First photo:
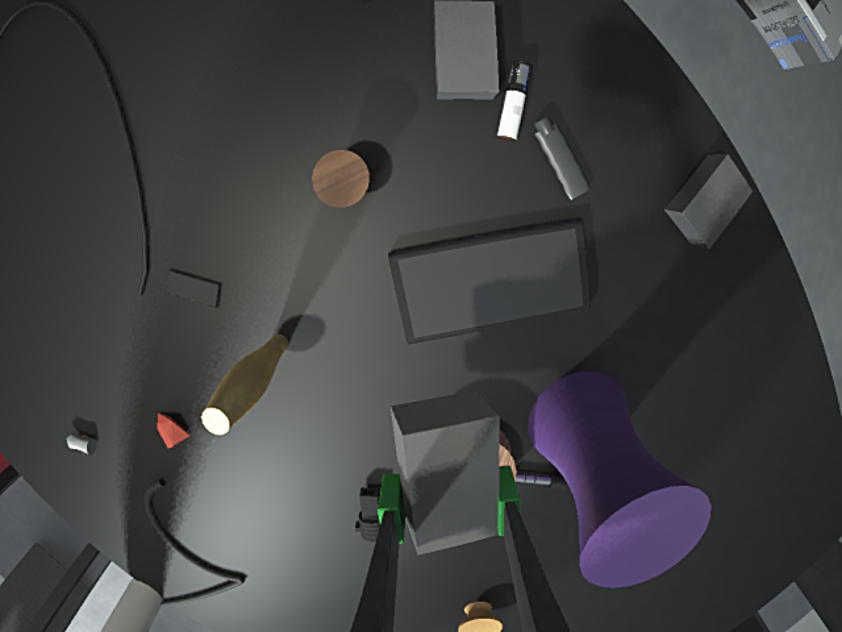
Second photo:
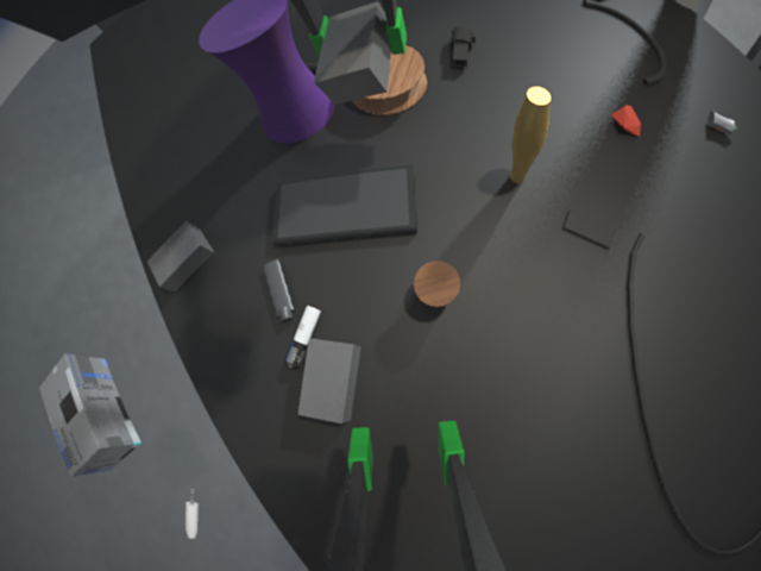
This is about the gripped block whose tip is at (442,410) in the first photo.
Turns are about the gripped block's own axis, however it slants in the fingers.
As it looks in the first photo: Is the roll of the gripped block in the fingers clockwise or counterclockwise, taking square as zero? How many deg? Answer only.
Counterclockwise, 14 degrees
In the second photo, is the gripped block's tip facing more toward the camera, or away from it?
Toward
